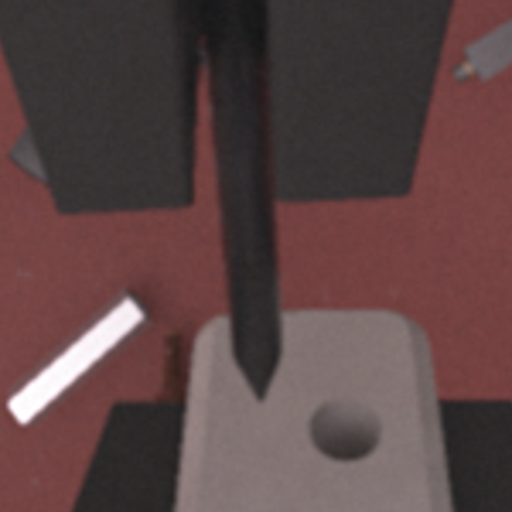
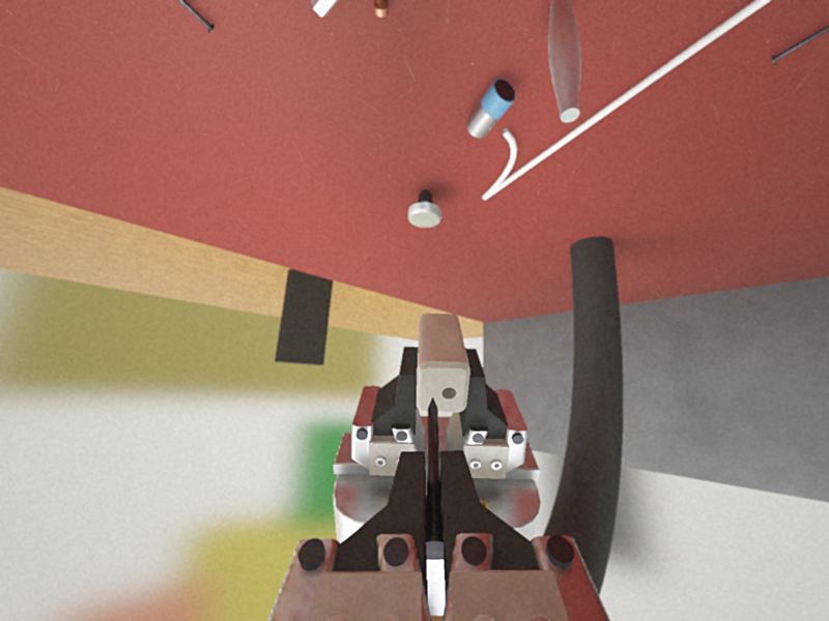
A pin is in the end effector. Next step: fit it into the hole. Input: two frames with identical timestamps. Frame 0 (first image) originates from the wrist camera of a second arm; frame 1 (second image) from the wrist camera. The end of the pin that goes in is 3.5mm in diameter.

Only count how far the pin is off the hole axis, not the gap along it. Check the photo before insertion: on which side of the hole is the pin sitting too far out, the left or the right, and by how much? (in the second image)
The left, 6 mm

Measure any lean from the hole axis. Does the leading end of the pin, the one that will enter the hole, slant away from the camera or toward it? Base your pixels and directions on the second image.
toward

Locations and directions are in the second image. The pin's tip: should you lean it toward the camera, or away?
away

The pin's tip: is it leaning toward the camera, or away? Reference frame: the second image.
toward

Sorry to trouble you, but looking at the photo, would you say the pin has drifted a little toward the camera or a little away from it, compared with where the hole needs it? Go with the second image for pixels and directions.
toward
